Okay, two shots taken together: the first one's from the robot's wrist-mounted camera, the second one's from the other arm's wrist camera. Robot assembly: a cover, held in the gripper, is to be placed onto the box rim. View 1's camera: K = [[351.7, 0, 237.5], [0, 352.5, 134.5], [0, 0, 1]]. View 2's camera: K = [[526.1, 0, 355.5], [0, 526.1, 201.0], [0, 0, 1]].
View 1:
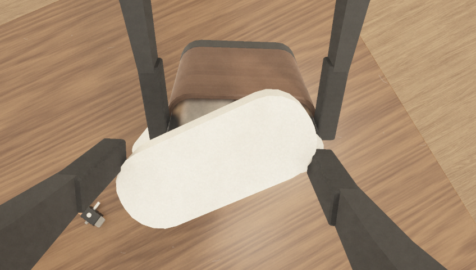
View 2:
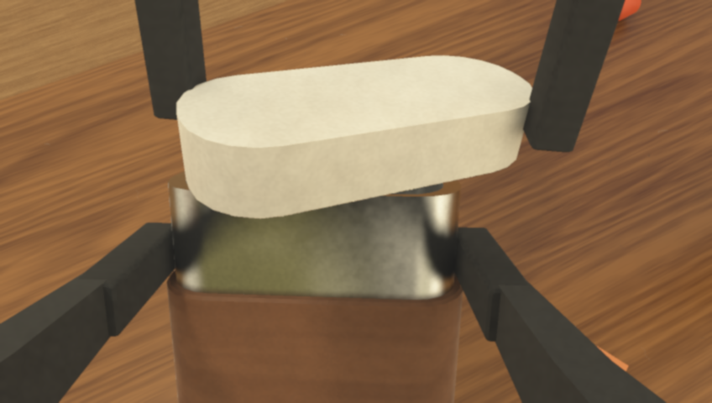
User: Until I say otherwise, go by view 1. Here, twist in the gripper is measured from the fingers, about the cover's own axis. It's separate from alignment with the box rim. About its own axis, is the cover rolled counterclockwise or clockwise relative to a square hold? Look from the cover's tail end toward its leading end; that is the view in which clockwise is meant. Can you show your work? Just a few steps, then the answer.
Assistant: Across its leading end, its midline runs from (135, 188) to (305, 113)
Square in the fingers, that would run from (122, 147) to (312, 157)
So it's rolled about 28° counterclockwise
Final answer: Counterclockwise
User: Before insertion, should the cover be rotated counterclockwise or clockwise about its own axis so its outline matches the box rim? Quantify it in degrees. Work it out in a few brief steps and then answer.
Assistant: Across its leading end, its midline runs from (135, 188) to (305, 113)
Matched to the box rim, that would run from (122, 147) to (312, 157)
So it's rolled about 28° counterclockwise
Final answer: 28° clockwise
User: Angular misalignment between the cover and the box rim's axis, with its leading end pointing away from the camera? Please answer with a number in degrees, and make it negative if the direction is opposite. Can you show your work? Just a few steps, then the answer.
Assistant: If it were straight, the cover would be seen about 38° from end-on
It's seen about 20° from end-on
Its tail end leans 38 - 20 = 18° toward the camera, so its leading end points away from the camera
Final answer: 18
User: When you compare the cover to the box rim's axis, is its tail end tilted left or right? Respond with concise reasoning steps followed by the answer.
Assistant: Leading end at (217, 152)
10 mm back along its center line: (214, 163)
If it were straight, that would be at (216, 172)
The difference has a component of 1.5 px left
At about 3.22 px/mm, that's 1.5 / 3.22 = 0.5 mm
Its tail end leans asin(0.5 / 10) = 3° that way, so its leading end points right
Final answer: Left
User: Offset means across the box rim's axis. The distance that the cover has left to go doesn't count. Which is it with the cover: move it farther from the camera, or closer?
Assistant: Move it farther from the camera, 4.6 mm.
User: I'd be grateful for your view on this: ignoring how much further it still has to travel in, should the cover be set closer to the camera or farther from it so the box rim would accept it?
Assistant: farther
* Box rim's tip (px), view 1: (244, 151)
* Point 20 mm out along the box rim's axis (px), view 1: (246, 190)
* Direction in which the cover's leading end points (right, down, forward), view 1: [0.02, -0.28, 0.96]
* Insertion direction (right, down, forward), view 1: [-0.03, -0.57, 0.82]
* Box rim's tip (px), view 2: (315, 180)
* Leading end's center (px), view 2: (363, 155)
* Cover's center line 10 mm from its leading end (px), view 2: (368, 105)
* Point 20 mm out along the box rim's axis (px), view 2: (314, 76)
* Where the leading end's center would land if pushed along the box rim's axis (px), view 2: (363, 186)
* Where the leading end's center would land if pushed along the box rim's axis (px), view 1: (217, 141)
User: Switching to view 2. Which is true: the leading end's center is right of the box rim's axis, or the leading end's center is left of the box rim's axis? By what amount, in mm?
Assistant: 9.3 mm right
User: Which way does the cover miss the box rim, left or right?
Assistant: right
